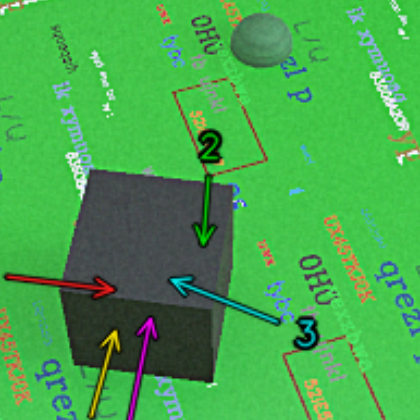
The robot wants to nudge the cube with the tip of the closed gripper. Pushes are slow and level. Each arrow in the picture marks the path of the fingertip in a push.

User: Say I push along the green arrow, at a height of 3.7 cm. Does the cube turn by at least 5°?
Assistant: Yes.

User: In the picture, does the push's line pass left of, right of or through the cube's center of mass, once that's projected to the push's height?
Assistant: Right of it

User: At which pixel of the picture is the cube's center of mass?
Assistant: [152, 277]

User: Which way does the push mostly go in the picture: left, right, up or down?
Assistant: down

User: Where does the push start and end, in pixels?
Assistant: From [208, 176] to [203, 243]
